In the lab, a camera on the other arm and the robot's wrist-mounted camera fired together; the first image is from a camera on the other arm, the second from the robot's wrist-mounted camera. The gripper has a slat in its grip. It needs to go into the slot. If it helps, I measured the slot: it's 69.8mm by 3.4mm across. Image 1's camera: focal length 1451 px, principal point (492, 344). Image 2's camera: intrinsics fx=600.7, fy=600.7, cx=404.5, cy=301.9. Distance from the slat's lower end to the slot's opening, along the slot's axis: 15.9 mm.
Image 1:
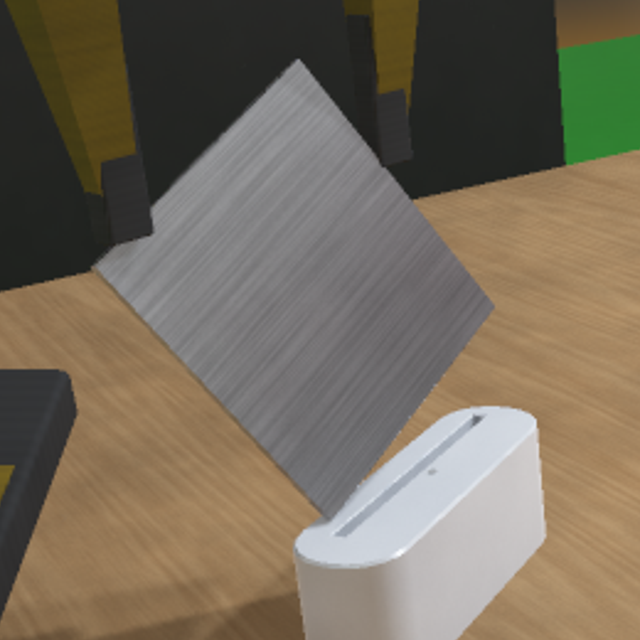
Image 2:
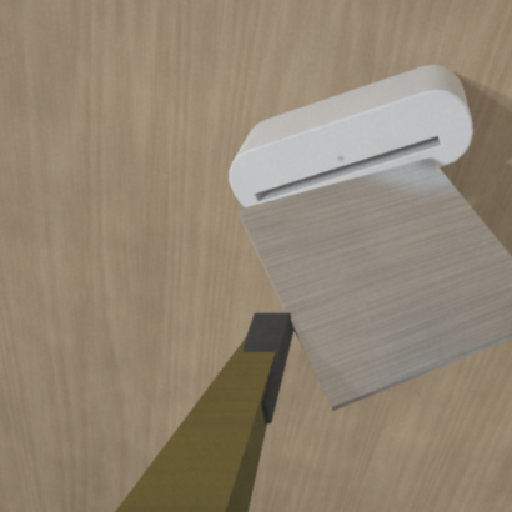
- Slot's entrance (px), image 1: (414, 470)
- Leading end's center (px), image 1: (415, 408)
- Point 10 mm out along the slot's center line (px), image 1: (410, 431)
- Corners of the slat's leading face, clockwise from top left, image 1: (488, 309), (494, 308), (333, 519), (327, 518)
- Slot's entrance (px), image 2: (345, 170)
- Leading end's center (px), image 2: (339, 184)
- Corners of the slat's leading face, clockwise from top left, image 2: (239, 208), (428, 157), (428, 162), (240, 214)
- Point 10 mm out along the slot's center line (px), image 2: (343, 182)
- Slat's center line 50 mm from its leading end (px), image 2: (407, 289)
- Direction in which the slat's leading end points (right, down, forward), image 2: [-0.45, -0.71, 0.54]
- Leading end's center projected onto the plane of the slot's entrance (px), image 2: (343, 165)
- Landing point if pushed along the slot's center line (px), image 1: (422, 471)
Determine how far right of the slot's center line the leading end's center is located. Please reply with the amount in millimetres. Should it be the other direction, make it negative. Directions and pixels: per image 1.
1.7
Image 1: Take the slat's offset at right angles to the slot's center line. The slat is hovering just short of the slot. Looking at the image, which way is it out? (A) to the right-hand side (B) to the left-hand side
A
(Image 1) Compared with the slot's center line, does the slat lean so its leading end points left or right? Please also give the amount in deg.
Right, 31.1 degrees
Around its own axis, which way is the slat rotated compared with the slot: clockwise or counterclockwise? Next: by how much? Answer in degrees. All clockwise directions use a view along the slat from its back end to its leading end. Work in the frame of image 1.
Clockwise, 18.1 degrees
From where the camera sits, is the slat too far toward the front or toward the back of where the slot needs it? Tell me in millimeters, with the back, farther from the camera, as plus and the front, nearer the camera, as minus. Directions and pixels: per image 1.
-1.1 mm
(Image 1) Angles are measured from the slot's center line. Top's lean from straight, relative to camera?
6.4° toward the camera.
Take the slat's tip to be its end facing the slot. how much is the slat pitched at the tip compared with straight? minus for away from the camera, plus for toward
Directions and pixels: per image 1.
-6.4°
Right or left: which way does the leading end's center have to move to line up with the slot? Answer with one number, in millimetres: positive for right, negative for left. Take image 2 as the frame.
1.0
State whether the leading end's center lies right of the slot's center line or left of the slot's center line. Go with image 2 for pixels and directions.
Left
